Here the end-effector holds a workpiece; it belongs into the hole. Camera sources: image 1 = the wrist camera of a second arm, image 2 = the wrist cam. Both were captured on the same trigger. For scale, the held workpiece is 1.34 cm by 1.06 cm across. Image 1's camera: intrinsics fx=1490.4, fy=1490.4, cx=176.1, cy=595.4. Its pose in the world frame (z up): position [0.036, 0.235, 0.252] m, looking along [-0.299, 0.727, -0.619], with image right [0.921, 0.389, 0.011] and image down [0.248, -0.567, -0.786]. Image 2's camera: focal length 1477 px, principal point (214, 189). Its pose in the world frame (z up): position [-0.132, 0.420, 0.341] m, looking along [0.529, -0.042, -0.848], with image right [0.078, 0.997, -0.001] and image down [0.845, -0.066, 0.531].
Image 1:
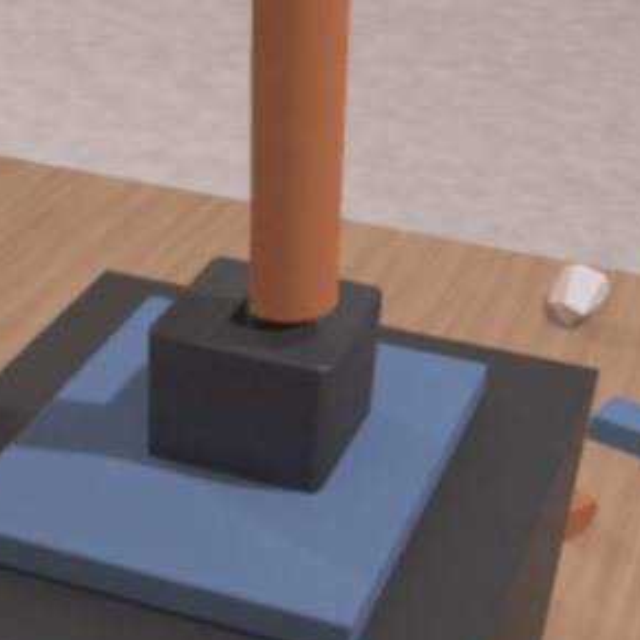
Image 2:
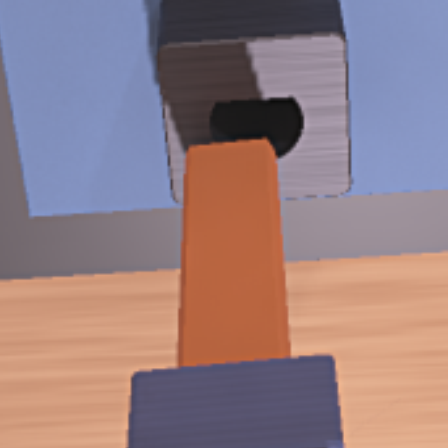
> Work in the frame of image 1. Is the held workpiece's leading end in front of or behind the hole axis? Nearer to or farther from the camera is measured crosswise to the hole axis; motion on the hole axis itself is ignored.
In front
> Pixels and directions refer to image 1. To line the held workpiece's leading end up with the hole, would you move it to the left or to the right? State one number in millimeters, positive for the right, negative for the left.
-2.8
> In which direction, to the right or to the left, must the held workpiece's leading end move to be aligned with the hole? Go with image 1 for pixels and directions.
Left
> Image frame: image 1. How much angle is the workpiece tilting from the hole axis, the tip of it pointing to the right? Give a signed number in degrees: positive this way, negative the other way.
2.1
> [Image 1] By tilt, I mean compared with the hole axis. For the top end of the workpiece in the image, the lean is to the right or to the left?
left
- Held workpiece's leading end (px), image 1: (288, 298)
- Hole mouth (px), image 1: (268, 308)
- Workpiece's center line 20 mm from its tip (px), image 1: (291, 158)
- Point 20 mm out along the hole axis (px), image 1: (275, 173)
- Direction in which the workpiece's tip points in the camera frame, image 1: [0.02, 0.80, 0.60]
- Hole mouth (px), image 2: (256, 123)
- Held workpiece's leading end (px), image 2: (230, 165)
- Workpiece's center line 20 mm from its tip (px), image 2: (232, 238)
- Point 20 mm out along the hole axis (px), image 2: (260, 197)
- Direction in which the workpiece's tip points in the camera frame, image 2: [0.00, -0.50, 0.87]
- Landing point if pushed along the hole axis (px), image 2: (230, 150)
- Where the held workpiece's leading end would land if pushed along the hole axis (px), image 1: (286, 326)
